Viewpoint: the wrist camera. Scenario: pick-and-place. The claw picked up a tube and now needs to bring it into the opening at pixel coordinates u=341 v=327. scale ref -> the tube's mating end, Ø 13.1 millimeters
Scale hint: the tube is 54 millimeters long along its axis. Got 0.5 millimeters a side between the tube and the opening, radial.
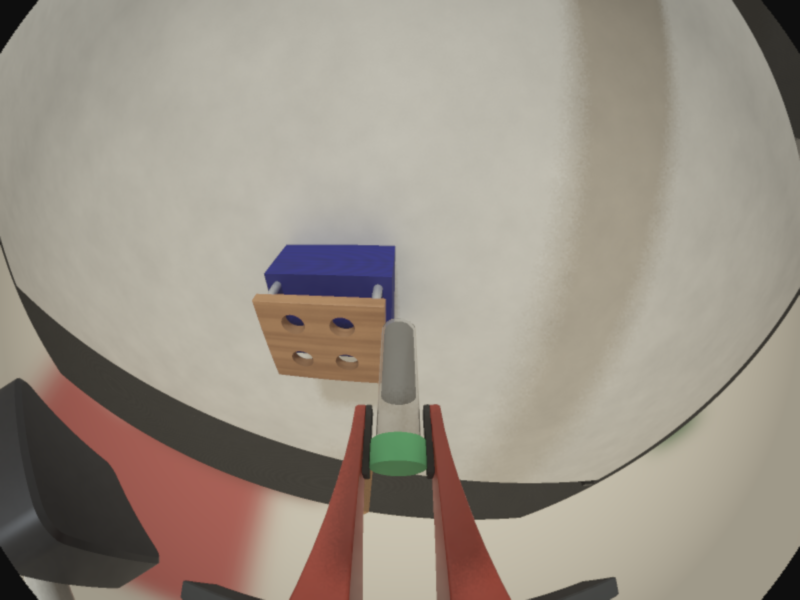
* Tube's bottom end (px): x=398, y=329
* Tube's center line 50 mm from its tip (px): x=398, y=455
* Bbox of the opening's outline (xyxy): [329, 317, 354, 337]
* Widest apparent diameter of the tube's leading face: 30 px
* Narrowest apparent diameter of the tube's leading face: 21 px
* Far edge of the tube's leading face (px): x=395, y=339
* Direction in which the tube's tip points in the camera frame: [0.00, -0.64, 0.76]
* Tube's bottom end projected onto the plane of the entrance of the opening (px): x=401, y=286
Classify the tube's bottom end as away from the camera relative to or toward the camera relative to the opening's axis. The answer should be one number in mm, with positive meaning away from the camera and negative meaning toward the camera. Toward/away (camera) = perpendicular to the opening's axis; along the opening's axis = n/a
-33.2
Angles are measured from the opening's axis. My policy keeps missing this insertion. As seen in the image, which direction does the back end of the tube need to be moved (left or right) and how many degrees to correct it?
Left, 3 degrees
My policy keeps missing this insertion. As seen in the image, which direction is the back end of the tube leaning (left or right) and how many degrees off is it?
Right, 3 degrees
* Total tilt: 4°
